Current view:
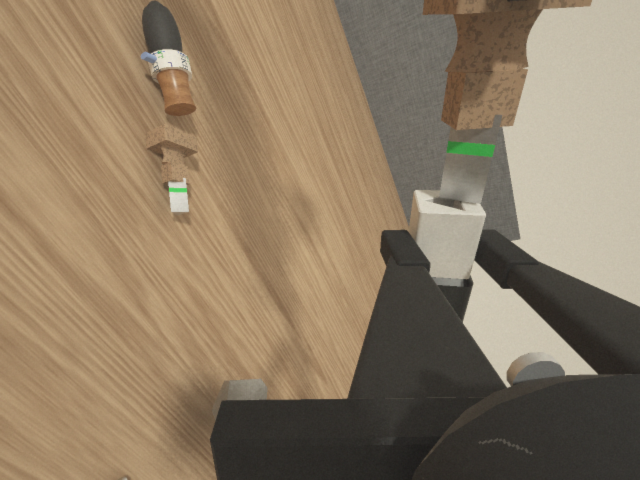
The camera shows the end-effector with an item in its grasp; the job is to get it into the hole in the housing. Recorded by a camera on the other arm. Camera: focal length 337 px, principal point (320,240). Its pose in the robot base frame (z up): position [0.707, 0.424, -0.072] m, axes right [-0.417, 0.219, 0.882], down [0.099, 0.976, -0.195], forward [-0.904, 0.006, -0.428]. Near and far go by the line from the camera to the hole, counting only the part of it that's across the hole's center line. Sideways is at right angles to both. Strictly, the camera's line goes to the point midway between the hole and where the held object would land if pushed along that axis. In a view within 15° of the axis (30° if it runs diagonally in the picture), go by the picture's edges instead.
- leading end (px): (460,196)
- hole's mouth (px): (447,200)
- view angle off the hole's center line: 66.6°
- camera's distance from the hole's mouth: 10.5 cm
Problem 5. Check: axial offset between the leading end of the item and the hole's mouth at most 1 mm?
yes
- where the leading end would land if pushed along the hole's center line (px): (460,199)
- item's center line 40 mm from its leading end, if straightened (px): (495,35)
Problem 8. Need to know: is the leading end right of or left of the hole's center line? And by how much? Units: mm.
right, 3.2 mm
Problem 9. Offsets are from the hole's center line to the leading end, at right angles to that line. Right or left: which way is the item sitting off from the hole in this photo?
right
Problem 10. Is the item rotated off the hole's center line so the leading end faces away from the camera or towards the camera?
away
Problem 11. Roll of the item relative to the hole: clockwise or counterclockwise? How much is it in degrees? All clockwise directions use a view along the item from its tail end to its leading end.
counterclockwise, 13.0°
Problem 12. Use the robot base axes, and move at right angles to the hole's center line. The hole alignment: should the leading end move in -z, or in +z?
-z
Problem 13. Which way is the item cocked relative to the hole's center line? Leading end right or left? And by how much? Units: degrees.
right, 0.5°
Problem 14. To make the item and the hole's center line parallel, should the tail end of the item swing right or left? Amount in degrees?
right, 0.5°
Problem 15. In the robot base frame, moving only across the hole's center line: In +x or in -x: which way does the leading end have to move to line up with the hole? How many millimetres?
+x, 2.5 mm
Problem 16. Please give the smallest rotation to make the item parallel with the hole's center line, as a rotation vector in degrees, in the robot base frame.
[0, -1, -3]
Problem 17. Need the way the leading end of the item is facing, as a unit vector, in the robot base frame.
[-0.44, 0.82, -0.36]
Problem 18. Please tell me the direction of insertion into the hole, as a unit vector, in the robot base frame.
[-0.39, 0.84, -0.37]
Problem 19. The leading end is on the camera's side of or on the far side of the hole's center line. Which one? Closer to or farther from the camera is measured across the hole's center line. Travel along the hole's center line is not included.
far side
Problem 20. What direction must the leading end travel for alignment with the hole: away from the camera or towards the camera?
towards
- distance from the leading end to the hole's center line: 4.1 mm
